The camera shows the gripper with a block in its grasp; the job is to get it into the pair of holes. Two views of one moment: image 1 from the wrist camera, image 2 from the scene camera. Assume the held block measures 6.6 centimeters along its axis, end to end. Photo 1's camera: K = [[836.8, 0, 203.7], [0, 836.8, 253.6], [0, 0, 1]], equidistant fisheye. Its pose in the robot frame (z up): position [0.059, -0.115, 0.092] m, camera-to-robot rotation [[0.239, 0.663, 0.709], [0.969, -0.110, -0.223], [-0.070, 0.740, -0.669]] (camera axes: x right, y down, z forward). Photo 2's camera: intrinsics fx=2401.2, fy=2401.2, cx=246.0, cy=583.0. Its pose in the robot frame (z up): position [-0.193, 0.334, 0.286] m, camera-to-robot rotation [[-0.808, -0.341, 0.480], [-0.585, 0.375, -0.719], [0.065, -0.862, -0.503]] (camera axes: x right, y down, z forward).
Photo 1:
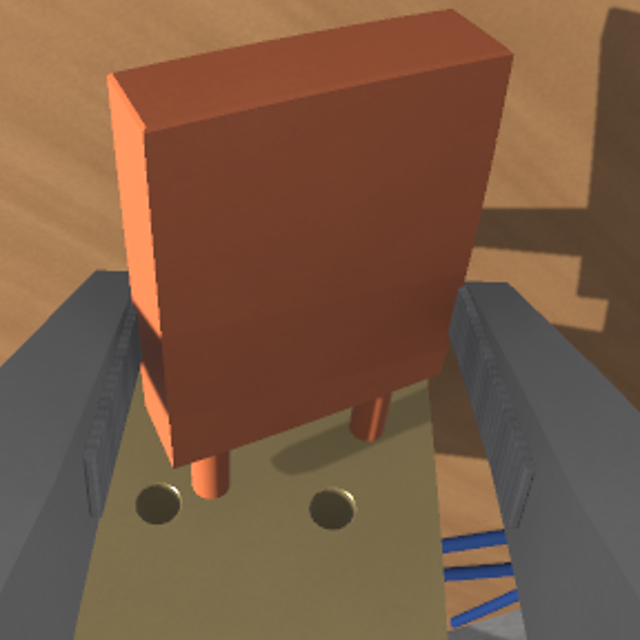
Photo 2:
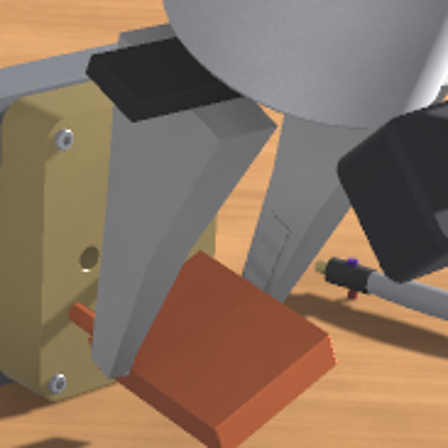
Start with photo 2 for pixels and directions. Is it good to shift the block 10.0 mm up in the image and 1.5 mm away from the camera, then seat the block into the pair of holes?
No. Swing the block's back end 6.0 degrees up in the image and 2.2 degrees towards the camera, pivoting on its leading end. Roll it 25.7 degrees clockwise, as seen from its back end. Then make that move, and slide it straight in.

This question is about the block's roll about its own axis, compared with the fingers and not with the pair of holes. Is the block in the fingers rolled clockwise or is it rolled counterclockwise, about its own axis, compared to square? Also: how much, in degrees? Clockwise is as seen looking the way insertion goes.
25.7 degrees counterclockwise
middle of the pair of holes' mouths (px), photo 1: (245, 507)
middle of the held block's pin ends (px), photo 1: (291, 457)
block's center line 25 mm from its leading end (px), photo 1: (301, 346)
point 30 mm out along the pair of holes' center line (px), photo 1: (240, 399)
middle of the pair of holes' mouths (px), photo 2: (126, 247)
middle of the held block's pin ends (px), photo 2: (111, 282)
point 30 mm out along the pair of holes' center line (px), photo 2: (203, 284)
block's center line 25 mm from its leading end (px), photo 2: (171, 324)
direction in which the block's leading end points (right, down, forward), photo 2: [-0.66, -0.50, 0.56]
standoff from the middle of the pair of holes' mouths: 1.7 mm
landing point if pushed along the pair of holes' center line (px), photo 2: (106, 280)
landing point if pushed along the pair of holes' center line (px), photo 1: (290, 462)

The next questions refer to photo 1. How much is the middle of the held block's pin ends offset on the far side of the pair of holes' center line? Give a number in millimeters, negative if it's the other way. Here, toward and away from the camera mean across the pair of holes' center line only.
7.6

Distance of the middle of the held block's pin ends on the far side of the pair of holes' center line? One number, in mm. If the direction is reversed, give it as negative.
7.6

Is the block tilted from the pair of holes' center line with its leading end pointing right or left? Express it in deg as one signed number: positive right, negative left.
-1.4

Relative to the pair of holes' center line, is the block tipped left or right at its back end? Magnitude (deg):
1.4 degrees right
